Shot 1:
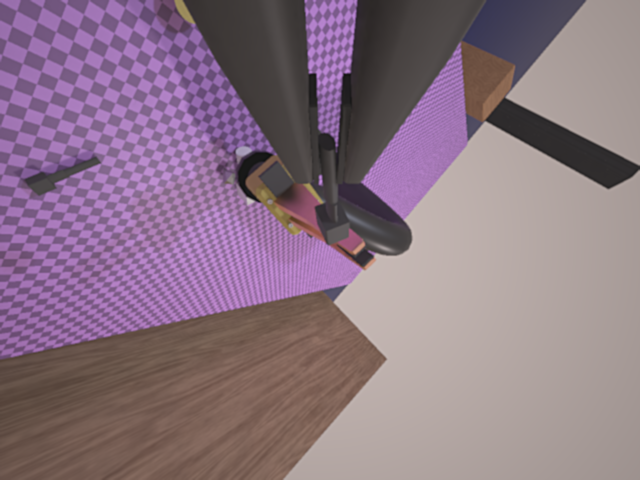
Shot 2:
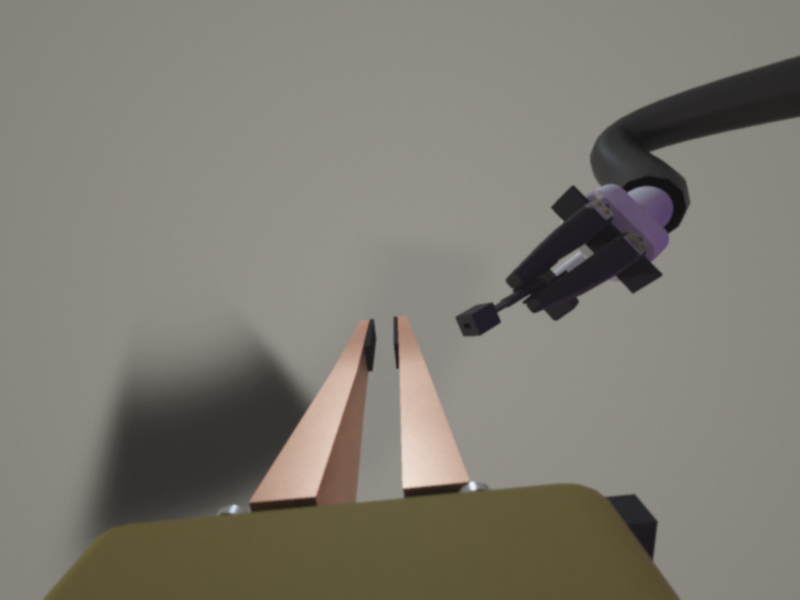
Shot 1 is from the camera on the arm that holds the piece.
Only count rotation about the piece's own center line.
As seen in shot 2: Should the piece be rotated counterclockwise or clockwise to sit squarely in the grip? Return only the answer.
Counterclockwise
